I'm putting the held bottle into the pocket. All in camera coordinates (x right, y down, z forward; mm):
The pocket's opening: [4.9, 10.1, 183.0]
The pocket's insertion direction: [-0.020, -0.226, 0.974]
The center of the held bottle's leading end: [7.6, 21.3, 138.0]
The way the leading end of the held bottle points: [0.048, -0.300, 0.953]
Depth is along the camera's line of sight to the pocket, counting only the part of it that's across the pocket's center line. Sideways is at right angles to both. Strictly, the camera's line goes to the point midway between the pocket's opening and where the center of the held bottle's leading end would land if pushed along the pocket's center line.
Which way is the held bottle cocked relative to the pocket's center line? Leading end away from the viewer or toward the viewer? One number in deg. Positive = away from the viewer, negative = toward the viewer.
-4
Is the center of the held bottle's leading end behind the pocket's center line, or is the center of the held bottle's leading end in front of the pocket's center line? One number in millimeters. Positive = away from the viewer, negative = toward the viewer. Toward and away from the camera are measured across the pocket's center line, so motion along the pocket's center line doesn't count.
1
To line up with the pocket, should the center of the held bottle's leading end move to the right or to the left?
left
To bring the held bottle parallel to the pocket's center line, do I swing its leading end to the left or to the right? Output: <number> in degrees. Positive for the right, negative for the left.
-5
